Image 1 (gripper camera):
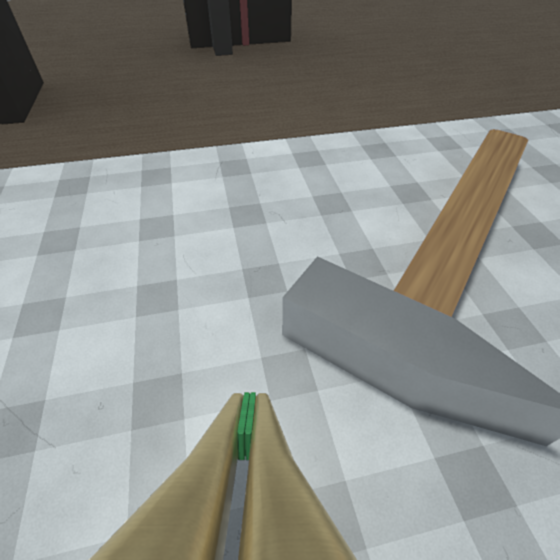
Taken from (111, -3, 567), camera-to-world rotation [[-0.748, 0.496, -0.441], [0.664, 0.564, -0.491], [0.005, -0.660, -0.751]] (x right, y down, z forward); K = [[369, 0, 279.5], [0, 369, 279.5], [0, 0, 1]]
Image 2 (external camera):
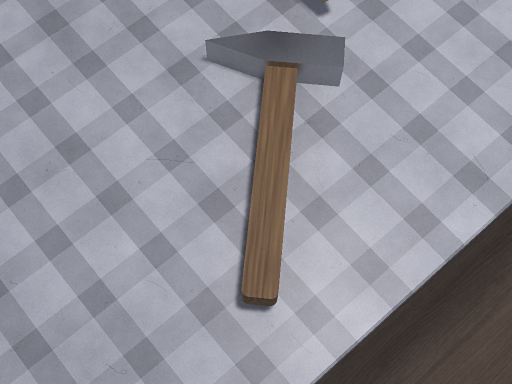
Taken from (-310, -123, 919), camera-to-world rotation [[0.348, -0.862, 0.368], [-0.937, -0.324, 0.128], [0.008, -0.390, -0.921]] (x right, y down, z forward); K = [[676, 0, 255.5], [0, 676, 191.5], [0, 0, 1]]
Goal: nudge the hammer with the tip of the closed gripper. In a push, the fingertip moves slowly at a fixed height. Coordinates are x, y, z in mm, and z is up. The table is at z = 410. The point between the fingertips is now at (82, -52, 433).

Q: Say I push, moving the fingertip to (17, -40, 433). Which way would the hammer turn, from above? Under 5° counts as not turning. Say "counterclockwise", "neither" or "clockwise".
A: neither
